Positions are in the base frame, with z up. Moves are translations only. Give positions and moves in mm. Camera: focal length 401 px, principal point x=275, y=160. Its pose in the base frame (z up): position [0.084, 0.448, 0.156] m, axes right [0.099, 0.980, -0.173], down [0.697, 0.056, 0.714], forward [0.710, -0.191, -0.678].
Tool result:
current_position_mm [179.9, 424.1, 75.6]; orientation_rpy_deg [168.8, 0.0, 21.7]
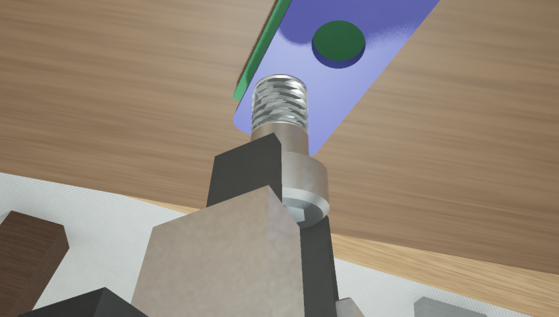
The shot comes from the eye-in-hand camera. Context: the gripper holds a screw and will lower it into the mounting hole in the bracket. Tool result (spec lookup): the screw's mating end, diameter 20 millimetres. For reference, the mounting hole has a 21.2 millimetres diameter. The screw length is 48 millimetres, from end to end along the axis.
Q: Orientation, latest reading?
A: [168.8, 0.0, 21.7]

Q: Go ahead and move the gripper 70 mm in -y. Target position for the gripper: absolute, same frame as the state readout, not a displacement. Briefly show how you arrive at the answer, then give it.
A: Now at [179.9, 424.1, 75.6]
Move by [0.0, -70.0, 0.0]
x: 179.9 + 0.0 = 179.9
y: 424.1 - 70.0 = 354.1
z: 75.6 + 0.0 = 75.6
Answer: [179.9, 354.1, 75.6]
